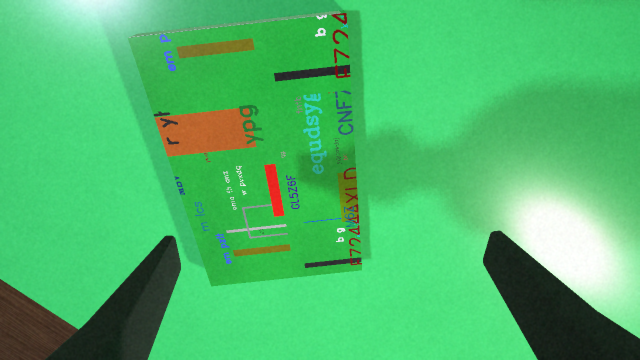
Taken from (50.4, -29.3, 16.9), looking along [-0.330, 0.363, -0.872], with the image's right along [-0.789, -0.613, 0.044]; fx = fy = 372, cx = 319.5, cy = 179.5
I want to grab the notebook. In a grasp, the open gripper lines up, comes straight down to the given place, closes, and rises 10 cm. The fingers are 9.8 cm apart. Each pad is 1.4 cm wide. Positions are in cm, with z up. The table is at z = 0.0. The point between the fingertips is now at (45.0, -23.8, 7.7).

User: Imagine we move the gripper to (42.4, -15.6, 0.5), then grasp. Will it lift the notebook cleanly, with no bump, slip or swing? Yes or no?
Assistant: No

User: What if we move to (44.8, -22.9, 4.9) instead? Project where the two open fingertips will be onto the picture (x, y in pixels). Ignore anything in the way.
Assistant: (194, 219) and (442, 215)
